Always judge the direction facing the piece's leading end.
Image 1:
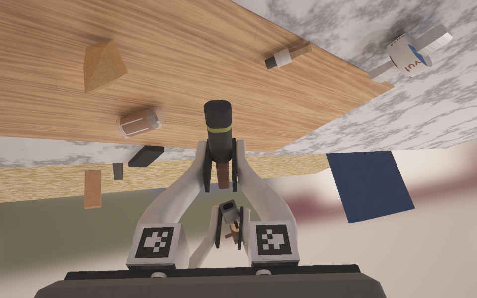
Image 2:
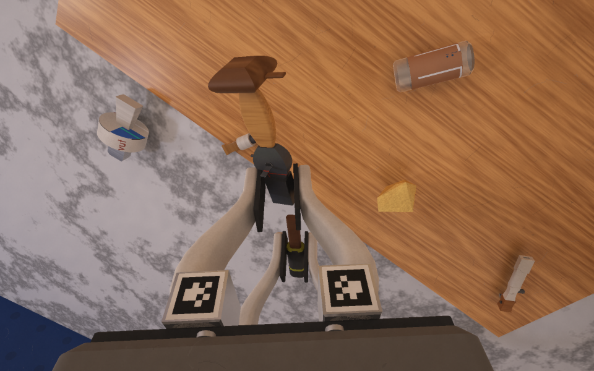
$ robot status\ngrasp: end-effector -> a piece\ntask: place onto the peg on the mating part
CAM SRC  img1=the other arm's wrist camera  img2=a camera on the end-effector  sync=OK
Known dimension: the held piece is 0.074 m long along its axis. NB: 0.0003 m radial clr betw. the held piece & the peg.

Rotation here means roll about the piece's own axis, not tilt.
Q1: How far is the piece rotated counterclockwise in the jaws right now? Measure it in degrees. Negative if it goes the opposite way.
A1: 23
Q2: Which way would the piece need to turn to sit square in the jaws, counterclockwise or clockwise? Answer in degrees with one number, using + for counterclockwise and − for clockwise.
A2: -23
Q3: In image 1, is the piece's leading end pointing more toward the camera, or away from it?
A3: toward
